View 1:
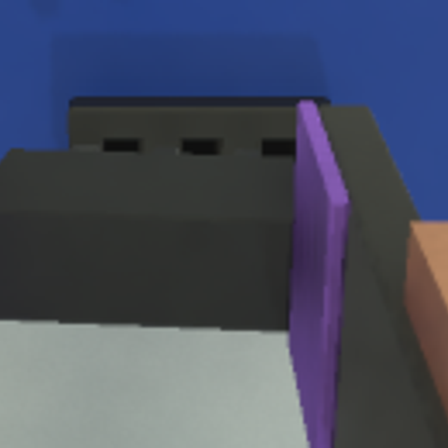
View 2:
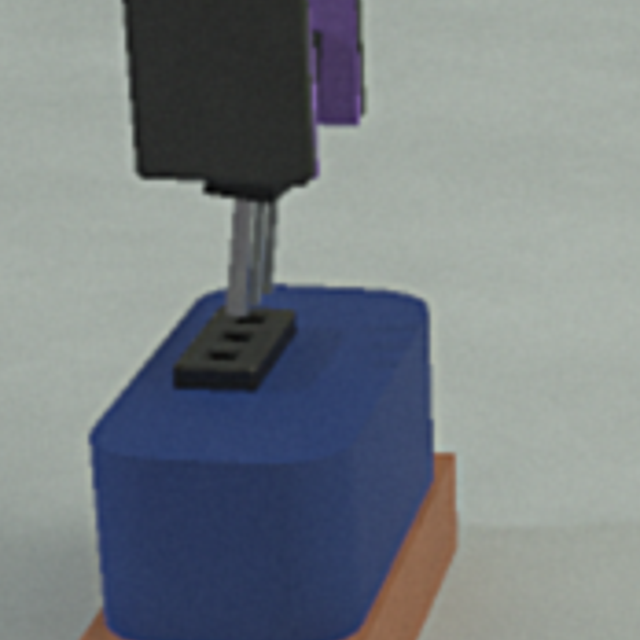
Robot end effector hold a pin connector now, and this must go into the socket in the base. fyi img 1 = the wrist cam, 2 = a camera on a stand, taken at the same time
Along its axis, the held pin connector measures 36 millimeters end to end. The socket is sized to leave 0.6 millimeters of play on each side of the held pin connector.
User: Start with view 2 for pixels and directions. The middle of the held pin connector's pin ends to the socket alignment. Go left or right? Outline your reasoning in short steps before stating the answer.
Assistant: Tip at (249, 302), socket at (235, 336)
Gap along the axis ≈ 3.7 mm
Pushed straight in, it lands at (251, 328)
Its miss has a component of 16.2 px right
Scale that way ≈ 7.63 px/mm
Offset = 16.2 / 7.63 = 2.1 mm
Final answer: left
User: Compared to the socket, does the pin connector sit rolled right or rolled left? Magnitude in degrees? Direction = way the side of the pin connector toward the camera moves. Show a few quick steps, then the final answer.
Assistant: Across its tip, its midline runs from (241, 301) to (258, 303)
Matched to the socket, that would run from (241, 301) to (258, 303)
So it's rolled about 0°
Final answer: 0 degrees
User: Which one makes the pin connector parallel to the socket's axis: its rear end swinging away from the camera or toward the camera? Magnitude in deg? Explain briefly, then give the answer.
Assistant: If it were straight, the pin connector would be seen about 73° from end-on
It's seen about 78° from end-on
Its rear end leans 78 - 73 = 5° away from the camera, so its tip points toward the camera
Final answer: toward, 5 degrees
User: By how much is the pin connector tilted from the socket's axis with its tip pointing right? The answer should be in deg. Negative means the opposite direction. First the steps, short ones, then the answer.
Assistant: Tip at (249, 302)
10 mm back along its center line: (255, 229)
If it were straight, that would be at (245, 230)
The difference has a component of 9.9 px right
At about 7.69 px/mm, that's 9.9 / 7.69 = 1.3 mm
Its rear end leans asin(1.3 / 10) = 7° that way, so its tip points left
Final answer: -7
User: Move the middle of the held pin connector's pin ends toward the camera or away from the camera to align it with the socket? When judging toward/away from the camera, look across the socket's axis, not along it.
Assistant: toward
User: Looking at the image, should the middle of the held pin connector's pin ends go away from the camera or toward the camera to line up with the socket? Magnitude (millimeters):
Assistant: toward, 3.1 mm
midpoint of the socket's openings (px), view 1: (200, 158)
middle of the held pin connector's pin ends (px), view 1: (166, 158)
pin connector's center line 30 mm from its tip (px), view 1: (133, 249)
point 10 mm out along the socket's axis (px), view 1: (204, 194)
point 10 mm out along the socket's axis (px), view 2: (231, 263)
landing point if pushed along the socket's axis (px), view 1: (166, 145)
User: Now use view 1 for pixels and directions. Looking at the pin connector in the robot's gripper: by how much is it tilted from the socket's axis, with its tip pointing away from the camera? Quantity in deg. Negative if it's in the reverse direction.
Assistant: 7
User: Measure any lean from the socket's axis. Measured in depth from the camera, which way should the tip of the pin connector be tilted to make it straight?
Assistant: Toward the camera
